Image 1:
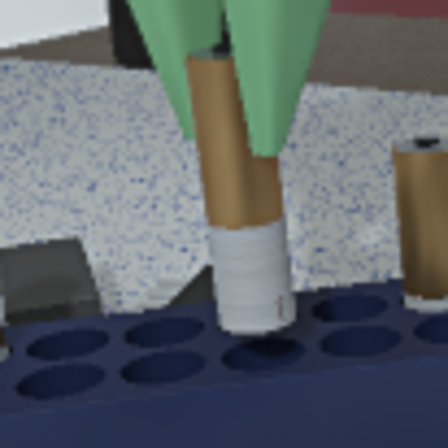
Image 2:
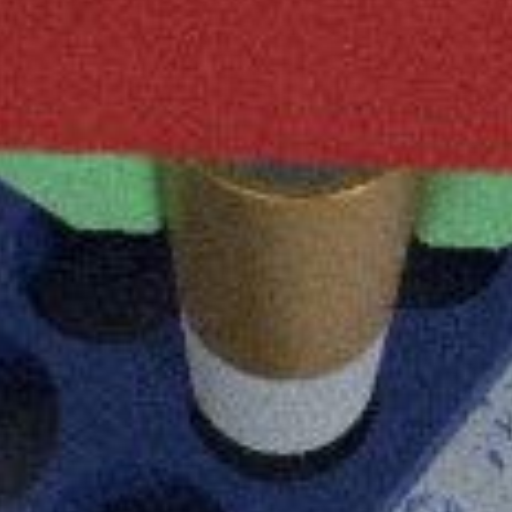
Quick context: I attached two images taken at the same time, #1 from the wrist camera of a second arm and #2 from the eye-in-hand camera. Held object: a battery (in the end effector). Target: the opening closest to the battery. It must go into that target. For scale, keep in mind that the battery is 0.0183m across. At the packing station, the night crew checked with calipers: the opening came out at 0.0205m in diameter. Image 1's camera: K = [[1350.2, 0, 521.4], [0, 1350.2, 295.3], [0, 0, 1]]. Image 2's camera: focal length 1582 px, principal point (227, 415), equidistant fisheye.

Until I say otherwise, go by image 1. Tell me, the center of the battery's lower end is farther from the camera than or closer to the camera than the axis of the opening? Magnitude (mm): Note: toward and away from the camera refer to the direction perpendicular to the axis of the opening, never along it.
closer, 0.1 mm
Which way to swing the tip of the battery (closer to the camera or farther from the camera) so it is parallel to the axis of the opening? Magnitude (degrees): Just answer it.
0°
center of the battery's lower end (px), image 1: (258, 320)
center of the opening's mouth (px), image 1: (263, 353)
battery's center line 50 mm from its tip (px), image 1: (233, 116)
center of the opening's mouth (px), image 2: (282, 386)
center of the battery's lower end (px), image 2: (282, 364)
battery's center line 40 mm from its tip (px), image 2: (290, 214)
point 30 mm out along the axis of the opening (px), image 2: (286, 294)
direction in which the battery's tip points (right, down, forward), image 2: [0.02, 0.25, 0.97]
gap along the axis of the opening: 8.8 mm
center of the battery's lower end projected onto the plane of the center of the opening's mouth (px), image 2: (281, 388)
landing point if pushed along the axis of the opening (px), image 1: (262, 354)
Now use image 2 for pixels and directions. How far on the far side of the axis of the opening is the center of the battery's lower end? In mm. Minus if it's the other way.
-0.2
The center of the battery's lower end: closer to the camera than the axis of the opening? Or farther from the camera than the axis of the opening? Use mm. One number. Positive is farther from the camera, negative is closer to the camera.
-0.2
